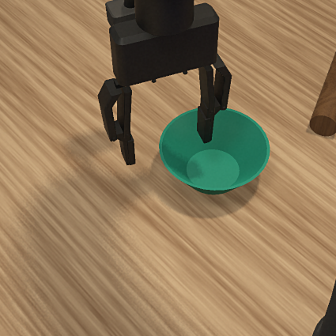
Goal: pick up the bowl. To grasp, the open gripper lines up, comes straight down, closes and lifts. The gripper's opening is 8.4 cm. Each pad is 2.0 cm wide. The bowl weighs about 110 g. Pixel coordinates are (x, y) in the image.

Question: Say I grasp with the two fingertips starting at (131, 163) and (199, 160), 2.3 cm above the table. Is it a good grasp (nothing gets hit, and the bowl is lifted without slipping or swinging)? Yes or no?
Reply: No
